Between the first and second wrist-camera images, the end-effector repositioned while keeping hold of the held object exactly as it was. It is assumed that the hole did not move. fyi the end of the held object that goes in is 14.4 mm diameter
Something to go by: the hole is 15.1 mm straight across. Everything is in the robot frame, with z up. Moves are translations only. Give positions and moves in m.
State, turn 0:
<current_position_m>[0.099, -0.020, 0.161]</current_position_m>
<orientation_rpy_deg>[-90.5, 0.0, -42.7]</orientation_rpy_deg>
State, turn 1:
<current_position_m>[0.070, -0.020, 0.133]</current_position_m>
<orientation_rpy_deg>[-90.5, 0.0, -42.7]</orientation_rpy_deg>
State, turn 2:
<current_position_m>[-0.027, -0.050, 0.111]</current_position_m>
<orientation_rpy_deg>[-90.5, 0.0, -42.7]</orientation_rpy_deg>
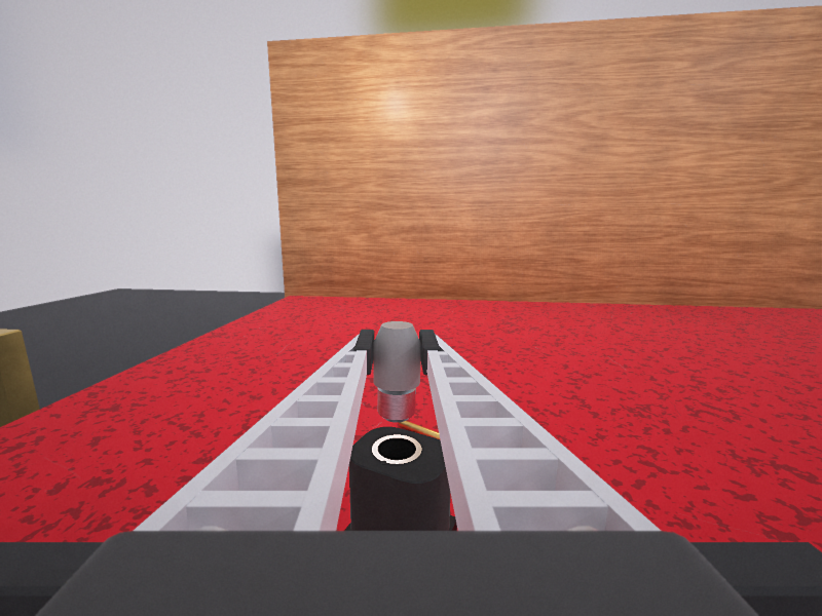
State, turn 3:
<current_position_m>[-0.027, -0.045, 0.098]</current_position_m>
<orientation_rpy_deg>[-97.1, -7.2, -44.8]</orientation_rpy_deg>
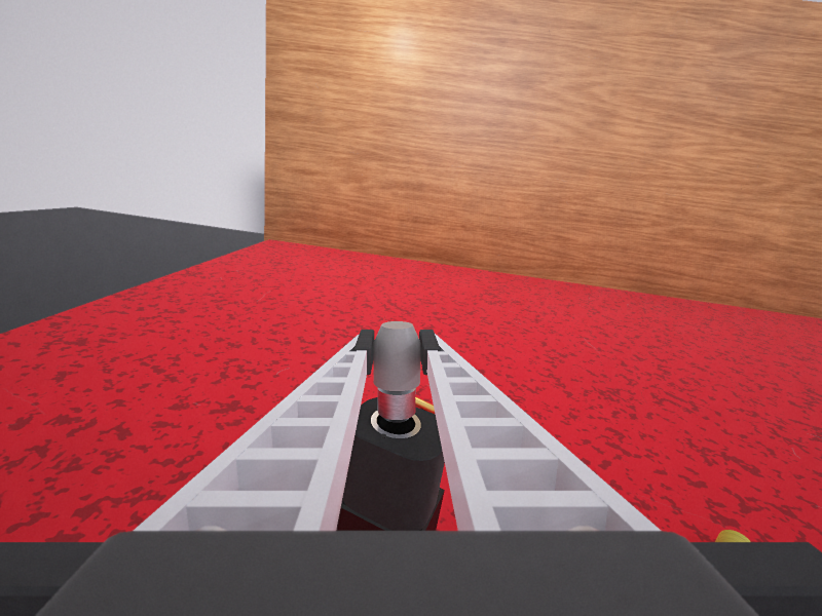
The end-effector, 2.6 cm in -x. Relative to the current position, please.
[-0.026, 0.000, 0.000]
